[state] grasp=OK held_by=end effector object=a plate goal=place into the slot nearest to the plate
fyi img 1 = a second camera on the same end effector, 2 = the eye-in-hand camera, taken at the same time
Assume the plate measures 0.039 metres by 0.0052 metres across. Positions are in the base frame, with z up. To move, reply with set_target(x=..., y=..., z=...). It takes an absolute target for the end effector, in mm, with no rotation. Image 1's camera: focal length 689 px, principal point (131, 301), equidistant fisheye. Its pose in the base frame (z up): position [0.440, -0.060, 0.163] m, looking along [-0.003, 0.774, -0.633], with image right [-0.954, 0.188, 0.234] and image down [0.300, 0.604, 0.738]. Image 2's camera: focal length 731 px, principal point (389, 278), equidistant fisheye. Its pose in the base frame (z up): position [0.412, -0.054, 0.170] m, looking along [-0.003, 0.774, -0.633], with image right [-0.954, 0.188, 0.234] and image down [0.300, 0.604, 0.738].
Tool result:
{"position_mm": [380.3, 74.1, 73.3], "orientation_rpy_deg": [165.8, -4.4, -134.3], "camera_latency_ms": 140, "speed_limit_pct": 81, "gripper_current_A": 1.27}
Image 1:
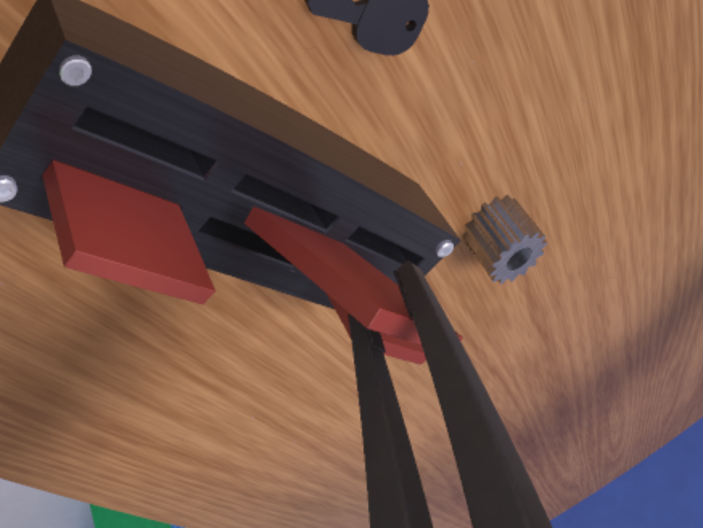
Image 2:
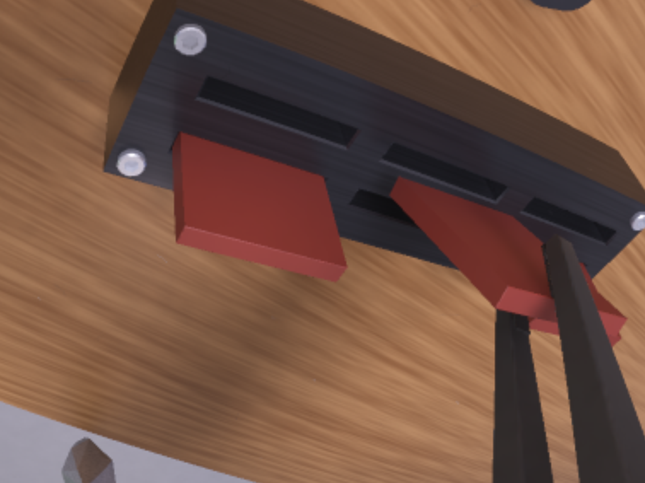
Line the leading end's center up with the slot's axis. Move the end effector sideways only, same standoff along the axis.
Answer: set_target(x=378.8, y=71.5, z=73.3)
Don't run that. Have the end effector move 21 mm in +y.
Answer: set_target(x=380.3, y=95.1, z=73.3)
